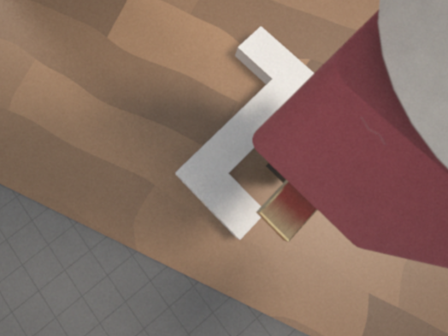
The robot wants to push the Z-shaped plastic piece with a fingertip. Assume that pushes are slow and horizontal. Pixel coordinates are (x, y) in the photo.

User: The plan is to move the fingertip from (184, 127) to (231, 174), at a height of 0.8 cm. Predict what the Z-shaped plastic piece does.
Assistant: It slides, and turns counterclockwise by about 25° (seen from above).
